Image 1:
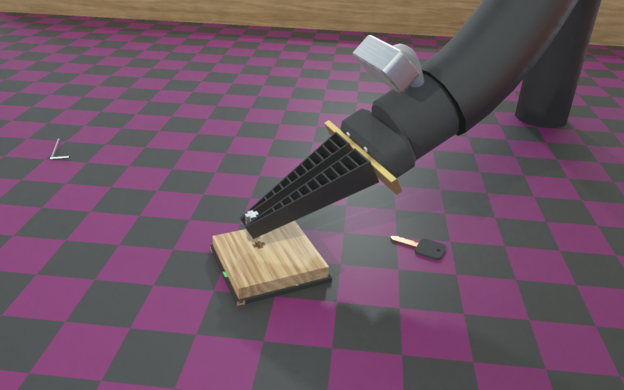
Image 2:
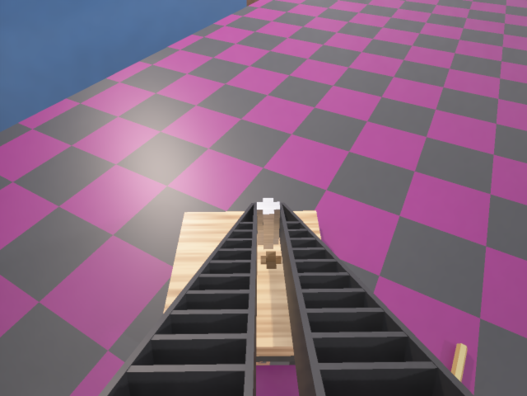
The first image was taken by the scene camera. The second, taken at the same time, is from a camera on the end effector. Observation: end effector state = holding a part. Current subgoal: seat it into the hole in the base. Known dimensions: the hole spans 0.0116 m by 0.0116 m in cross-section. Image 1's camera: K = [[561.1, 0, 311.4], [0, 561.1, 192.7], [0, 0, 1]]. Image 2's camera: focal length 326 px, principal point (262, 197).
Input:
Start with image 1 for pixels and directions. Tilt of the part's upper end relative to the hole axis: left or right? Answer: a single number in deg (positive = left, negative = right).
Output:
+2

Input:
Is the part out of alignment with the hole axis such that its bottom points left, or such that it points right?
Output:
right

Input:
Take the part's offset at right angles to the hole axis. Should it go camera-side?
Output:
No.

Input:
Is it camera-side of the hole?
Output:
Yes.

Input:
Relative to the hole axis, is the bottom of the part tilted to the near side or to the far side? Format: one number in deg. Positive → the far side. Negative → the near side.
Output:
+1

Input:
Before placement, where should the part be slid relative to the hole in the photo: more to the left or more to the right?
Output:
It should be slid more to the right.

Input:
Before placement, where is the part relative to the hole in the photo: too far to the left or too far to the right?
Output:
It's too far to the left.

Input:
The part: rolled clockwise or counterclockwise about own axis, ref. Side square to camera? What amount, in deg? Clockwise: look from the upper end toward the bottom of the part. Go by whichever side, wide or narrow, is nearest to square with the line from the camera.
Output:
Unclear from this view: somewhere between 4 degrees clockwise and 29 degrees counterclockwise. A closer look or another angle would help.

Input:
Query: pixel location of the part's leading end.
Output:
(253, 238)

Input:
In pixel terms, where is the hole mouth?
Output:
(259, 244)

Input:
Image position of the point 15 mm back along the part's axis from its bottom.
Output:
(252, 225)

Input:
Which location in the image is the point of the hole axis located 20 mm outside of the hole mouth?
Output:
(258, 226)

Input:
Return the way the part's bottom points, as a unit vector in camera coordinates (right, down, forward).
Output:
[0.01, 0.86, 0.52]

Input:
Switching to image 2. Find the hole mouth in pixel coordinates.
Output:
(271, 259)

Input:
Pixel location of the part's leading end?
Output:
(268, 241)

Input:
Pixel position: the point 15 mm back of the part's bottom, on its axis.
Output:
(268, 222)

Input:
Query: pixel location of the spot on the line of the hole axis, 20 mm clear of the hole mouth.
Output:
(271, 237)

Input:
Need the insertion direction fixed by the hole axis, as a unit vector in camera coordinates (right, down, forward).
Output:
[0.00, 0.71, 0.71]

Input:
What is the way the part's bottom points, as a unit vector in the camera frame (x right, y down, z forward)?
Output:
[0.01, 0.74, 0.68]

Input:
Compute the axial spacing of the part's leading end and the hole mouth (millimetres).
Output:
9.5

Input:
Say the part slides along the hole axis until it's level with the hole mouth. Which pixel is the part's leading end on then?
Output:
(268, 251)

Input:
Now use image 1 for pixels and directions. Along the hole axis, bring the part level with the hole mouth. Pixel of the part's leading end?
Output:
(253, 247)

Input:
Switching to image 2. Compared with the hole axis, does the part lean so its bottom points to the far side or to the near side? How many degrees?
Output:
2 degrees to the near side
